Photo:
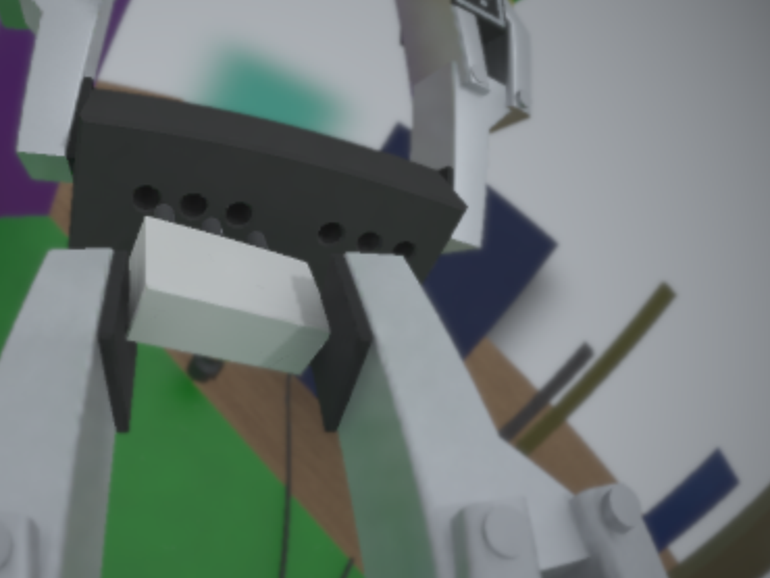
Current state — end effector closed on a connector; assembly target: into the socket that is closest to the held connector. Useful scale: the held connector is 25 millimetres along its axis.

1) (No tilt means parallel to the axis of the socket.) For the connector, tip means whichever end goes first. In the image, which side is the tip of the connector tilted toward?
Left

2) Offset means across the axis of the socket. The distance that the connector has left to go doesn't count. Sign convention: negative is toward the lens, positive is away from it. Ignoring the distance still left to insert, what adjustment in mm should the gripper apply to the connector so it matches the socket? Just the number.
-0.9

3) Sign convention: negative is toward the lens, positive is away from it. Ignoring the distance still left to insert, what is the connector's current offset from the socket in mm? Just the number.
0.9

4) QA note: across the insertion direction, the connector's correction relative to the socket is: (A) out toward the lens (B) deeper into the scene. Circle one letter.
A

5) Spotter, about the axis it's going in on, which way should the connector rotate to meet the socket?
Counterclockwise

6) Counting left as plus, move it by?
2.7 mm

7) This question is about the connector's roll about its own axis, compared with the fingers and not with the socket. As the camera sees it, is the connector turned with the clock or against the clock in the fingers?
with

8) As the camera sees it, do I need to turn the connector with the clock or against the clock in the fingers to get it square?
against

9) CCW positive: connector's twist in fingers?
-21°
